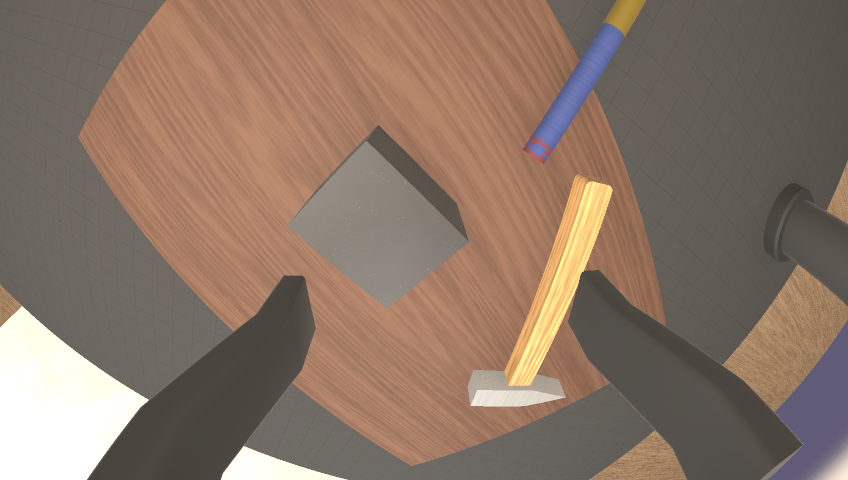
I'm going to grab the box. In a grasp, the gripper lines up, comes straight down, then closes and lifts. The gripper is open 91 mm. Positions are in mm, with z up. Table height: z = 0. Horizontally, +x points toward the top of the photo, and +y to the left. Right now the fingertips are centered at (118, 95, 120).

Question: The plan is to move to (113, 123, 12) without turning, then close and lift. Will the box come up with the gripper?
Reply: No.

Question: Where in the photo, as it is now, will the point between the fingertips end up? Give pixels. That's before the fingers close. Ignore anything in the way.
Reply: (384, 204)

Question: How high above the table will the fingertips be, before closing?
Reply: 12 mm

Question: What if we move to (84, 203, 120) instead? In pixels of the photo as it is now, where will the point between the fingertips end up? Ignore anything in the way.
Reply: (196, 359)

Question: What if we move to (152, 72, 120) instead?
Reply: (526, 206)

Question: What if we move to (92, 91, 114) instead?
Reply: (452, 348)

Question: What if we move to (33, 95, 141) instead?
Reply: (441, 477)
